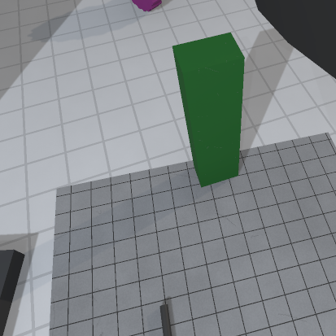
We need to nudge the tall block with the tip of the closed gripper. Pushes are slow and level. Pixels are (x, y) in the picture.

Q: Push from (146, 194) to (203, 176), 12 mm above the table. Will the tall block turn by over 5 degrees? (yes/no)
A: yes
